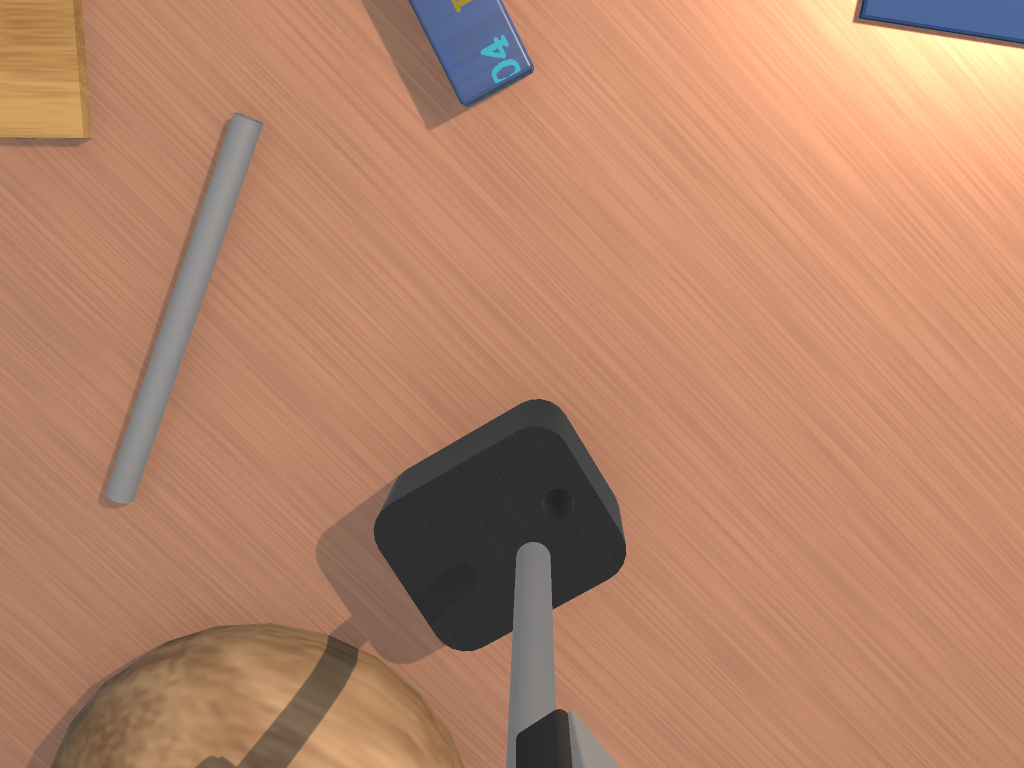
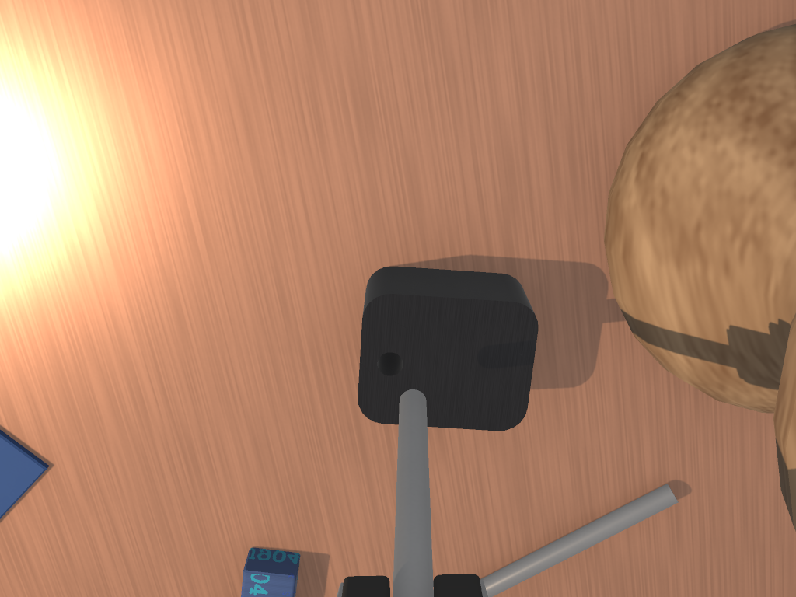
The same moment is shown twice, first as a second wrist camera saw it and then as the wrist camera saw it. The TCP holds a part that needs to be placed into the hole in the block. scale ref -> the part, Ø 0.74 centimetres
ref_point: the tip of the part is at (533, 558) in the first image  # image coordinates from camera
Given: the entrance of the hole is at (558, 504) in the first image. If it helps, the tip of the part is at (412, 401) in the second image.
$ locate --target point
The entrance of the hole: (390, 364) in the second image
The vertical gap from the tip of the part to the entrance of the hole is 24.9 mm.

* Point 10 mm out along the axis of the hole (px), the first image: (558, 518)
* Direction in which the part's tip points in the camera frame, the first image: [0.02, -0.22, 0.98]
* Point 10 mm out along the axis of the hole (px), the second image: (389, 378)
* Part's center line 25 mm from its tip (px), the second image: (412, 446)
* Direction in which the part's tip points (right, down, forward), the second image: [0.02, -0.32, 0.95]
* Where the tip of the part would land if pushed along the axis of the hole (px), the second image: (411, 364)
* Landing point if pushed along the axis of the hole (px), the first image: (535, 518)

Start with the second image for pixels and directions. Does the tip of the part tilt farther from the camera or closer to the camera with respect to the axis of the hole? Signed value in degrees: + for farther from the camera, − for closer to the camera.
1

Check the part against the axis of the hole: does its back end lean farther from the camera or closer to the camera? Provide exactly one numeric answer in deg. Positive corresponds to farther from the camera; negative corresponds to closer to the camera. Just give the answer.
-1

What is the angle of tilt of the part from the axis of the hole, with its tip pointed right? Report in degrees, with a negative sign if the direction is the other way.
1

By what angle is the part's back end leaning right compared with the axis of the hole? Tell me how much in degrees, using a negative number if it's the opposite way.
-1

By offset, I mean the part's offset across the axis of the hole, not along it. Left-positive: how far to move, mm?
6 mm

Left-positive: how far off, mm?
-6 mm
